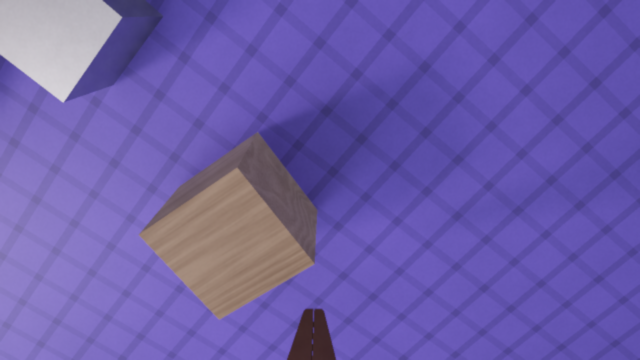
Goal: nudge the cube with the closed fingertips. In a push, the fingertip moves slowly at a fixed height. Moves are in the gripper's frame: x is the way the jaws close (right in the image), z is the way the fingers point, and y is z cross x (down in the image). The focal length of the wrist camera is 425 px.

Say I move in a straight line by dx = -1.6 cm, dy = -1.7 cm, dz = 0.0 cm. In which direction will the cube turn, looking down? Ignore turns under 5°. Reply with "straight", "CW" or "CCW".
straight

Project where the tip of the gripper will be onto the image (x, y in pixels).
(261, 267)
